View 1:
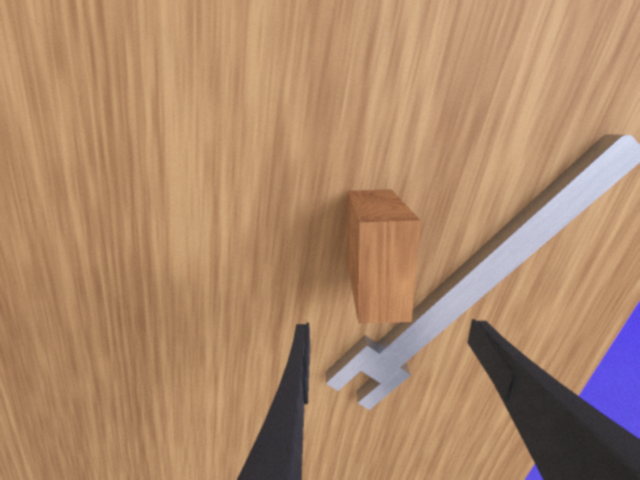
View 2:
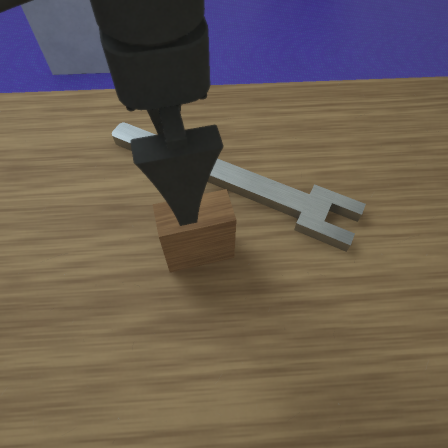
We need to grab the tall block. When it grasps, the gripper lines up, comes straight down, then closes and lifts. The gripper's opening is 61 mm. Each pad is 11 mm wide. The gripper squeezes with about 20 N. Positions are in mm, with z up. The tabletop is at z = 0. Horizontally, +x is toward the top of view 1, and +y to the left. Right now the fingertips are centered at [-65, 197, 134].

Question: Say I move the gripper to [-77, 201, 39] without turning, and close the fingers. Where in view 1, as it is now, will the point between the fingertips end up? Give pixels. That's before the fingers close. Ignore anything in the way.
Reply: [351, 255]

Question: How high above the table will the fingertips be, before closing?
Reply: 39 mm

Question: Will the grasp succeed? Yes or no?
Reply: No

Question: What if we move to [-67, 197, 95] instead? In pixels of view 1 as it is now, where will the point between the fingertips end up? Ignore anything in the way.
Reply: [372, 284]

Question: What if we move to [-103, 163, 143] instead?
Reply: [467, 423]
